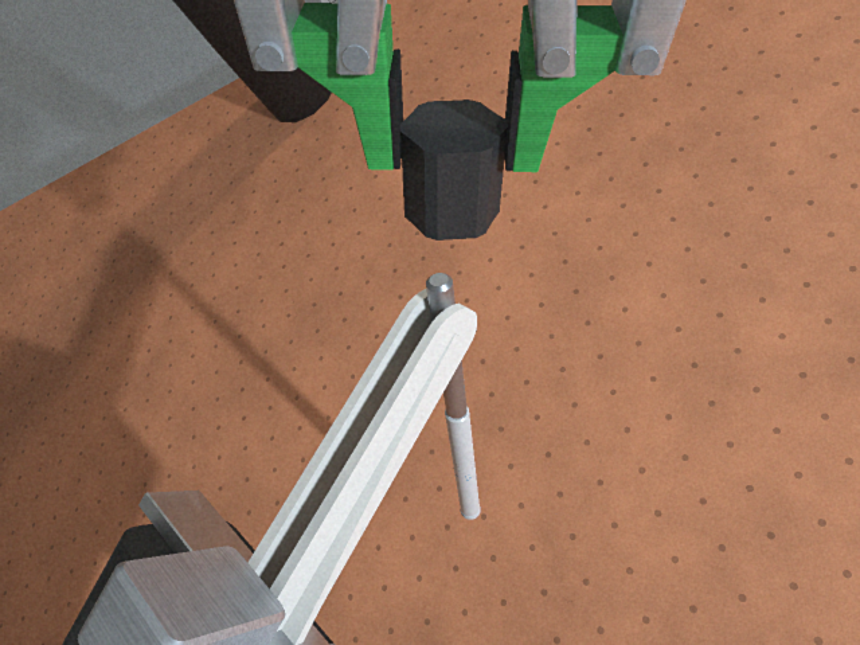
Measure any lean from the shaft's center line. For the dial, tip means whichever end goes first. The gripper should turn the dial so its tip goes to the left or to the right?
So the tip goes to the right.
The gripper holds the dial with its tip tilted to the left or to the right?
The tip is tilted to the left.
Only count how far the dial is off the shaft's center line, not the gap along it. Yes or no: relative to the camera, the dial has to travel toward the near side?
No
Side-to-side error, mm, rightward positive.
5.1 mm
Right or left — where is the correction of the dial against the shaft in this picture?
Left
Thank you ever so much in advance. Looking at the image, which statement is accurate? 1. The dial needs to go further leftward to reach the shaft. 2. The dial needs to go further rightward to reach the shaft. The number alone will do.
1
